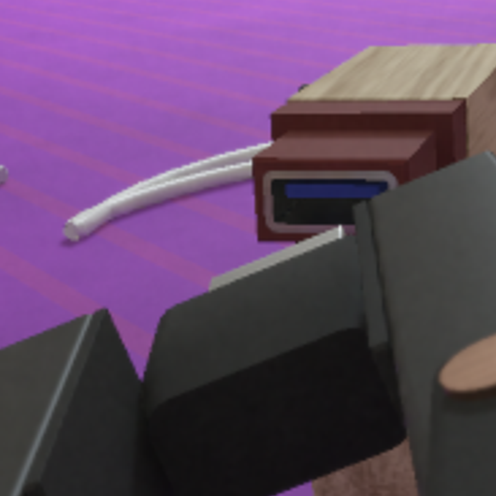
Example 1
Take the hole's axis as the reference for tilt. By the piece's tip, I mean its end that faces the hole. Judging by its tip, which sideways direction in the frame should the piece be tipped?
Right

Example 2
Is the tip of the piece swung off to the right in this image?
No.

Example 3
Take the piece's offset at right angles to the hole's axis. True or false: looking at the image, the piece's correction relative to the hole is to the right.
False

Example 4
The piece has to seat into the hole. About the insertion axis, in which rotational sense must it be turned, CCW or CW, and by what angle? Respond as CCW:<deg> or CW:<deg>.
CW:19.1

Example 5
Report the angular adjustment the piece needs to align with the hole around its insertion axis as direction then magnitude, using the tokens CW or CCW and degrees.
CW 19.1

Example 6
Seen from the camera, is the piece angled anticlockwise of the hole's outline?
Yes
